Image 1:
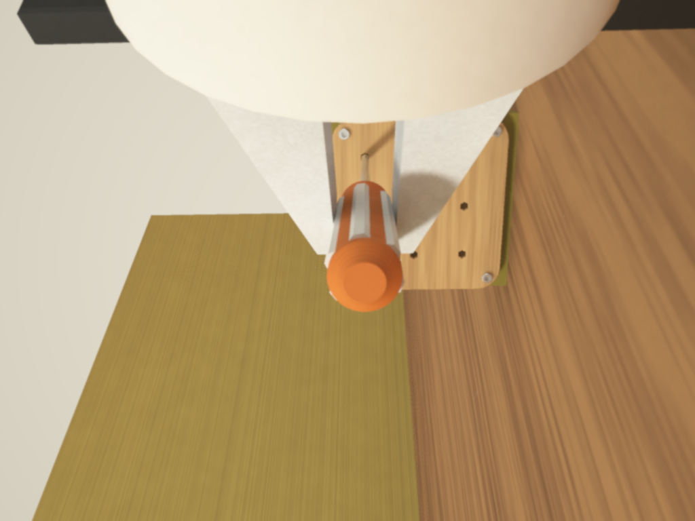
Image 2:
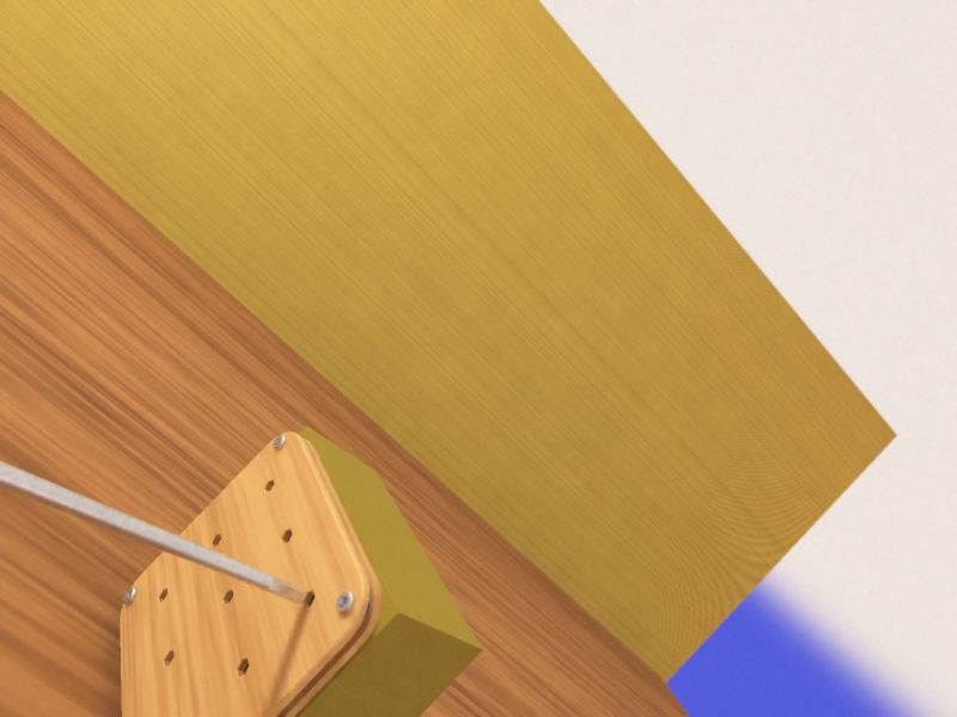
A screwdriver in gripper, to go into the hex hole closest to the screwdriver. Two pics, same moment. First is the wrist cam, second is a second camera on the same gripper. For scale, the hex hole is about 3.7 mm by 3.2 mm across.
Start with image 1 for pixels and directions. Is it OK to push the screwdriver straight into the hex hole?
Yes. It's lined up and straight, so guide it straight in.
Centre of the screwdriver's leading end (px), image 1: (365, 158)
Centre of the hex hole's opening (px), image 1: (365, 157)
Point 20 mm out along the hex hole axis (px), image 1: (365, 165)
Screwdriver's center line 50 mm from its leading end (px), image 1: (365, 182)
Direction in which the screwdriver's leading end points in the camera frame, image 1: [0.03, -0.32, 0.95]
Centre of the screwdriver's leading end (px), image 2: (302, 596)
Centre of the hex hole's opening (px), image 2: (308, 599)
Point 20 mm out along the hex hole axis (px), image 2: (235, 569)
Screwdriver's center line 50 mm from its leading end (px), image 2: (82, 507)
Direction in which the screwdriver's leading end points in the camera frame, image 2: [0.54, 0.55, 0.64]
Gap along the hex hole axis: 0.2 cm
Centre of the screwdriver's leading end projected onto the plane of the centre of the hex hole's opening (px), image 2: (308, 599)
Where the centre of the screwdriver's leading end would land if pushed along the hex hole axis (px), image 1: (365, 157)
